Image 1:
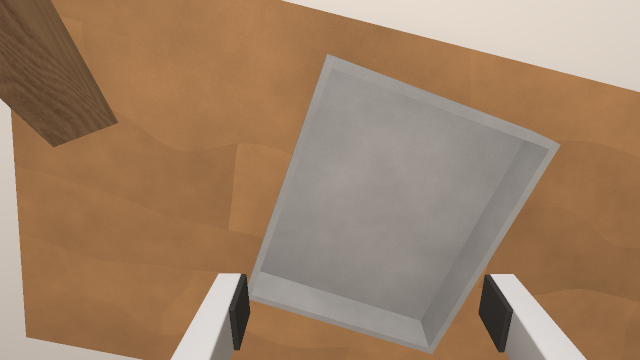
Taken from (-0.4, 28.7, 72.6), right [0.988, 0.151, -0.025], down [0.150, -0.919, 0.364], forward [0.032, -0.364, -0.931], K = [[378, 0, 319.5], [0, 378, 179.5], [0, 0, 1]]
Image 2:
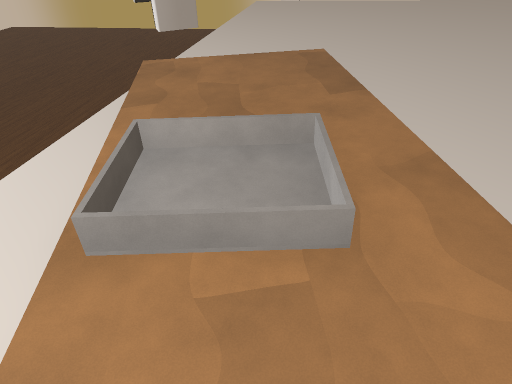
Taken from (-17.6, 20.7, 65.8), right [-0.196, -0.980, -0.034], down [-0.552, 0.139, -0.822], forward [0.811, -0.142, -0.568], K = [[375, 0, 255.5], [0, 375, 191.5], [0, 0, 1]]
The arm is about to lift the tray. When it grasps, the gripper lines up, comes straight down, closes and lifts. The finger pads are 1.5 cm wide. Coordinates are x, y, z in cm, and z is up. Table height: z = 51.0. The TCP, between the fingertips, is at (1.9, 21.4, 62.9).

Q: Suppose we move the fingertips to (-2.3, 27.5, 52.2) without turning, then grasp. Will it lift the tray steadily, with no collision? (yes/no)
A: no

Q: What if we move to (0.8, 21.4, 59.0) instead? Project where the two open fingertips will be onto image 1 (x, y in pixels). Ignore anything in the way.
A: (242, 227) and (419, 226)

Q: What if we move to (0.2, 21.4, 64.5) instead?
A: (179, 320) and (443, 321)
